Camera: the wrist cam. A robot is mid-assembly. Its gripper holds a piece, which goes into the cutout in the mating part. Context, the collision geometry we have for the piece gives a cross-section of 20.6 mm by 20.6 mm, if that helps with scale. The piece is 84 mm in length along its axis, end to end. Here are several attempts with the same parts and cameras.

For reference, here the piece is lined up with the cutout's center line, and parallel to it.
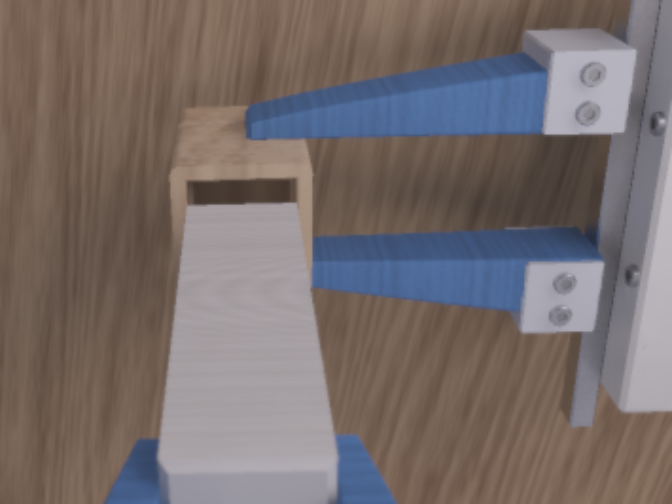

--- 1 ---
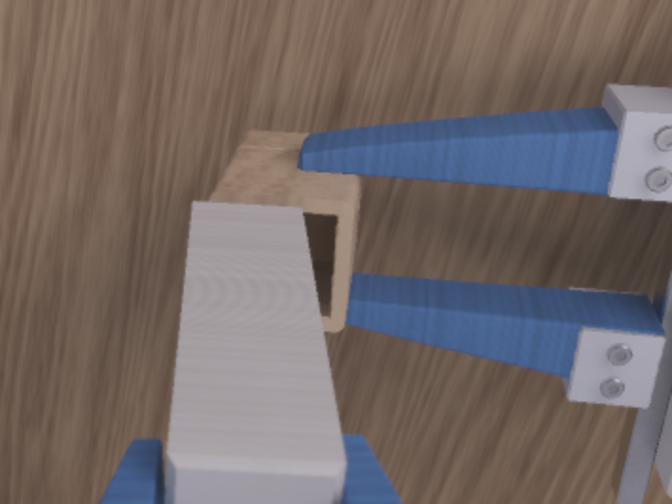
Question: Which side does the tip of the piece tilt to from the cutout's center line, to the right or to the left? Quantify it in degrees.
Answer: left, 9.2 deg
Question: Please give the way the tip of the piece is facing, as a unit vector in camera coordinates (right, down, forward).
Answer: [0.01, -0.44, 0.90]

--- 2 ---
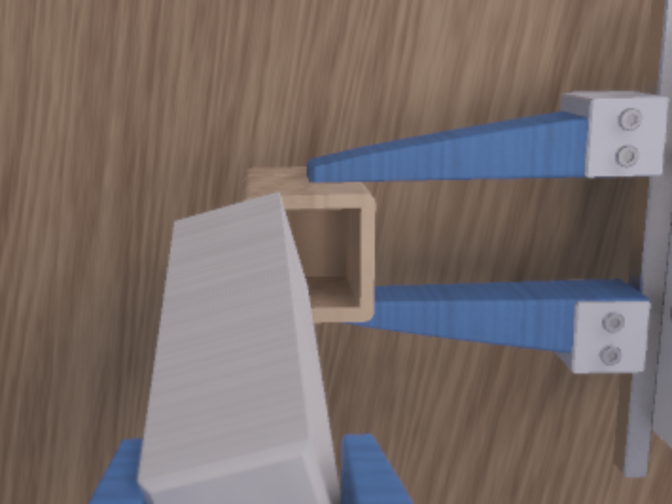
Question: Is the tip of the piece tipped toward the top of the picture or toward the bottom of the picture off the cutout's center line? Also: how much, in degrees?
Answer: up, 10.7 deg
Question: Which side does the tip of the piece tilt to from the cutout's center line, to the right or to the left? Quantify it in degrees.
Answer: left, 0.7 deg
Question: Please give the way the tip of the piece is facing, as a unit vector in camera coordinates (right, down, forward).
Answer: [0.01, -0.44, 0.90]
